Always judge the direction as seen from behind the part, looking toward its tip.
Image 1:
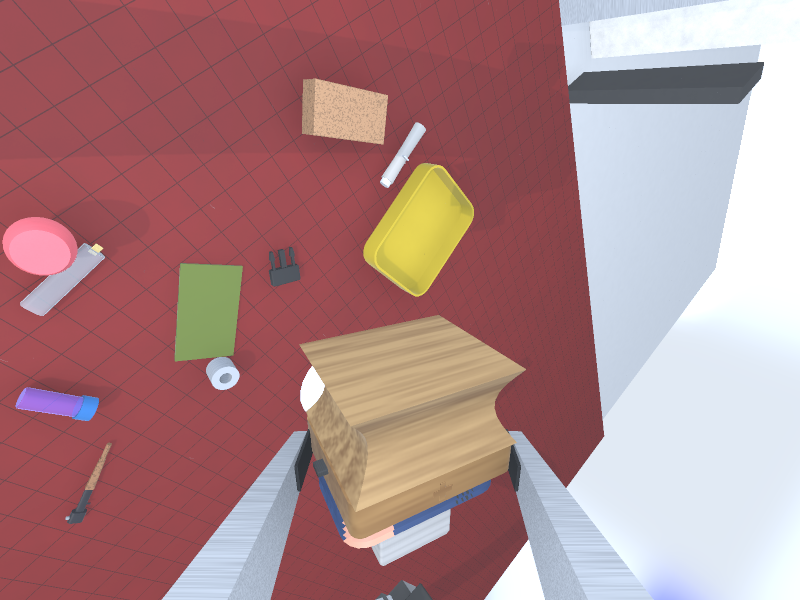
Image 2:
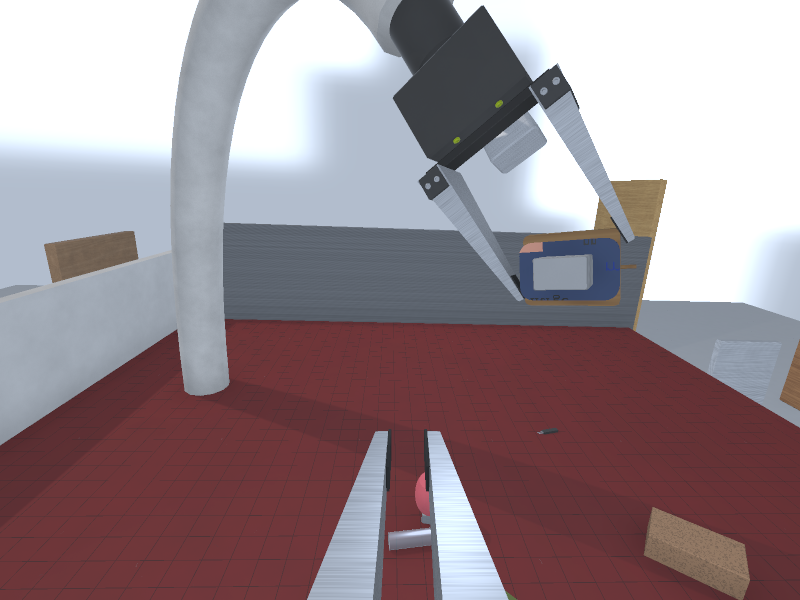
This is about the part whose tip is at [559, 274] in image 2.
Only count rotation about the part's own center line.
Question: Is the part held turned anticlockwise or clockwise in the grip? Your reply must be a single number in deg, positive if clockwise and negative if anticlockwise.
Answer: -29
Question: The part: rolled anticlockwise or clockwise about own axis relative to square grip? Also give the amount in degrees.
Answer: anticlockwise, 29 deg
